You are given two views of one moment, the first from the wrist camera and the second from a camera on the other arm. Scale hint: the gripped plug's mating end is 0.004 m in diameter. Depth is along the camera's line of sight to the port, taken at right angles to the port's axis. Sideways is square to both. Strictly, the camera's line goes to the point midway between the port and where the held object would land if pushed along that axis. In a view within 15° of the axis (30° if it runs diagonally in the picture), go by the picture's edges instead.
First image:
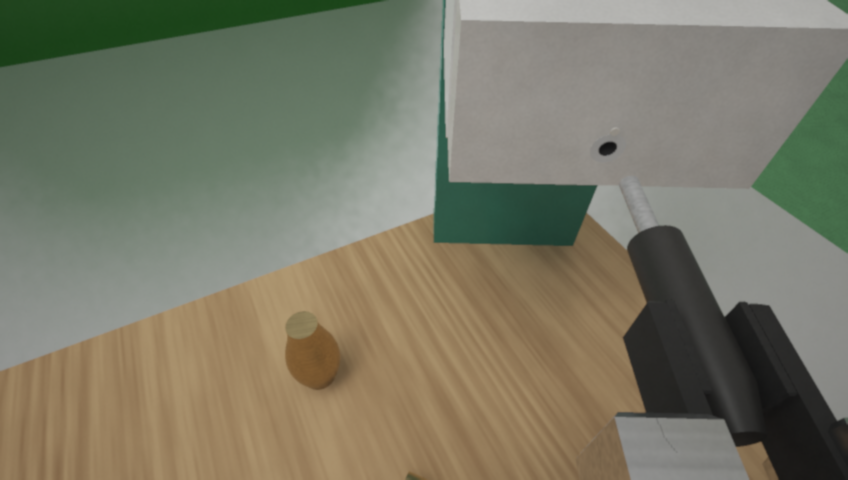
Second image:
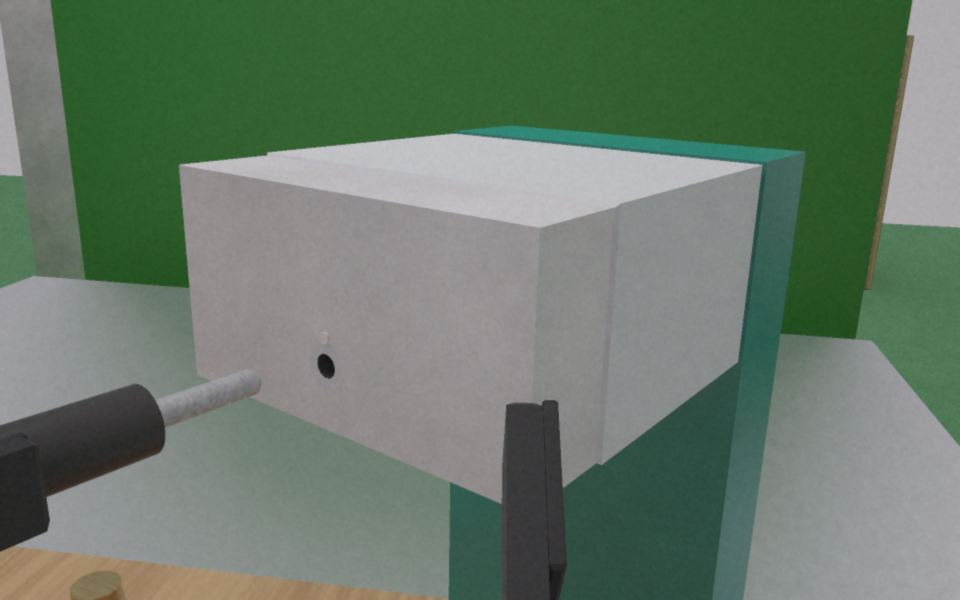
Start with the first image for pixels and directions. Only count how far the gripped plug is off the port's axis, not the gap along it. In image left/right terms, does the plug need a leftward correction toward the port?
Yes
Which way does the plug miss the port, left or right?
right
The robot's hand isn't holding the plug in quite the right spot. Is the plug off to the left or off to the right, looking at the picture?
It's off to the right.
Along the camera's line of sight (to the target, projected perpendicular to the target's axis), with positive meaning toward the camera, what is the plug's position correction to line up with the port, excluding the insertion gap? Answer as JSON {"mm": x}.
{"mm": -1.6}
